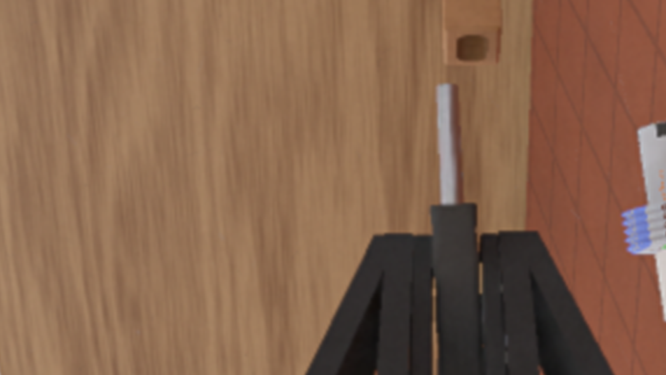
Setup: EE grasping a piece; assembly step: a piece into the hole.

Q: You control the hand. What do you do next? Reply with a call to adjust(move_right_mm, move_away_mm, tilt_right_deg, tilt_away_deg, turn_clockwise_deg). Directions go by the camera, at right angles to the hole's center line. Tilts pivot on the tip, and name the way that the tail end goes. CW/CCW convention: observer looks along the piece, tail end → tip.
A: adjust(2.4, -0.9, -2, -8, 0)
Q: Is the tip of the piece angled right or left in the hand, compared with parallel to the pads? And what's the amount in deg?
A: 2° left
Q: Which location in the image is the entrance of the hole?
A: (471,48)
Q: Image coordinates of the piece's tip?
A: (447,90)
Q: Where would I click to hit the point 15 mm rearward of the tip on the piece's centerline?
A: (455,249)
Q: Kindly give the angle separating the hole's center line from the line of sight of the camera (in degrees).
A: 70
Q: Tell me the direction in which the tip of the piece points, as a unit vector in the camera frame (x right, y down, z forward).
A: [-0.05, -0.97, 0.25]
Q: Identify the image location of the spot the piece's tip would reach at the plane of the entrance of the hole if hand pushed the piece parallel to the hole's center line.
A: (446,52)
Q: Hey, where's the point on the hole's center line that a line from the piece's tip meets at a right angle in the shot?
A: (472,86)
